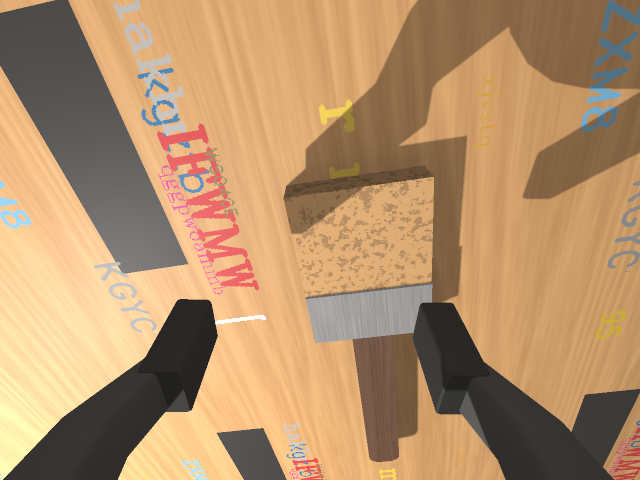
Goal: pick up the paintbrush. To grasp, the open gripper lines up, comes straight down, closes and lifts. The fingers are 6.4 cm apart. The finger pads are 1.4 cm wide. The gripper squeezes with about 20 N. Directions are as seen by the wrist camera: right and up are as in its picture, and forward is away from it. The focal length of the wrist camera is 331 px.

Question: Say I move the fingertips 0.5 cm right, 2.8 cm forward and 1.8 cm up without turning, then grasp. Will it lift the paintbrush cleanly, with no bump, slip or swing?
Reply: No.

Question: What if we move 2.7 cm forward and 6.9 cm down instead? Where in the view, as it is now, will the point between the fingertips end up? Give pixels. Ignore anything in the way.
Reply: (316, 476)

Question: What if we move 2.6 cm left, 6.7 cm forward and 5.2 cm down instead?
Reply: (267, 388)

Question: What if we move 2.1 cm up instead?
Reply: (315, 254)

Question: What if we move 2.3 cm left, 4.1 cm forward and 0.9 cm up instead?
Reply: (265, 278)

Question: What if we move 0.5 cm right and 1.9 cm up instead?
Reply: (331, 262)

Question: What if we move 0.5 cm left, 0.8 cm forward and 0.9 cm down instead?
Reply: (300, 341)

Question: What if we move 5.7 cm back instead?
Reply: (310, 413)
